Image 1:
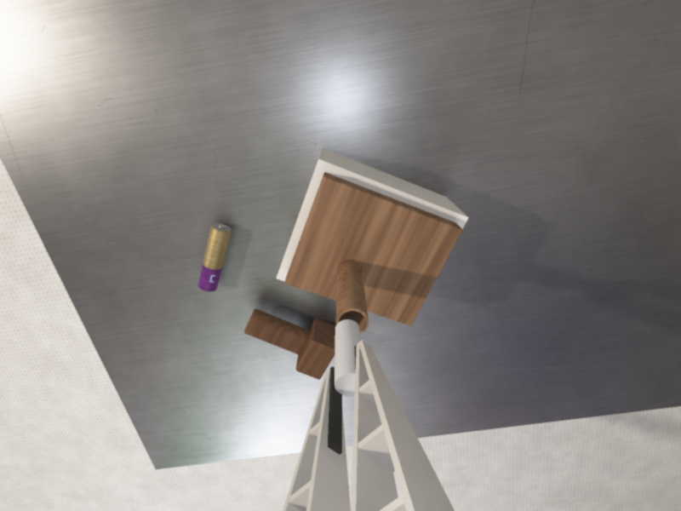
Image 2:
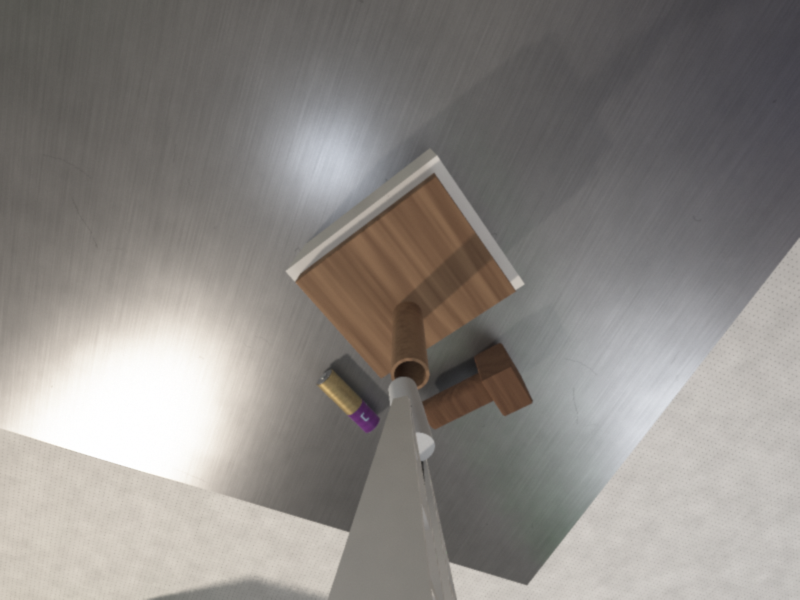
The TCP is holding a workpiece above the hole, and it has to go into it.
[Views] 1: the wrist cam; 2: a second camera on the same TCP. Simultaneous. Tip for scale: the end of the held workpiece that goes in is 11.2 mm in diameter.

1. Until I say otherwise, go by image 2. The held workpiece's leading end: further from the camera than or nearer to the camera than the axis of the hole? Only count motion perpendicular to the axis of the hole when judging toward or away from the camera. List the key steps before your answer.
Image 2: tip at (402, 388), hole at (410, 374)
Image 1: tip at (347, 328), hole at (352, 322)
Let g be the gap along the axis, d the offset away from image 2's camera, and s the offset to the right in image 2
s ≈ -2.9 mm
In image 2 it looks 4.9 mm out along the axis: 0.53 g + 0.85 d + 0.01 s = 4.9
In image 1 it looks -2.2 mm across the axis (right is positive): -0.86 d + 0.51 s = -2.2
Solving: g = 8.0 mm, d = 0.8 mm
Answer: Further
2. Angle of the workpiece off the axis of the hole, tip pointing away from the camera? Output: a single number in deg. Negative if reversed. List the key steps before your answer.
If it were straight, the workpiece would be seen about 34° from end-on
It's seen about 37° from end-on
Its tail end leans 37 - 34 = 3° further from the camera, so its tip points nearer to the camera
Answer: -3
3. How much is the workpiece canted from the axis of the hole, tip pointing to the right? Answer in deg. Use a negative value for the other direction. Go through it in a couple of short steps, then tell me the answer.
Tip at (402, 388)
10 mm back along its center line: (406, 406)
If it were straight, that would be at (402, 405)
The difference has a component of 3.6 px to the right
At about 2.94 px/mm, that's 3.6 / 2.94 = 1.2 mm
Its tail end leans asin(1.2 / 10) = 7° that way, so its tip points to the left
Answer: -7
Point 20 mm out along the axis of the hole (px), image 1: (353, 350)
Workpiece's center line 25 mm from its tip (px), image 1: (350, 374)
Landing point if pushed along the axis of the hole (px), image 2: (402, 377)
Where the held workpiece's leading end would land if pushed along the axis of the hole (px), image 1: (347, 319)
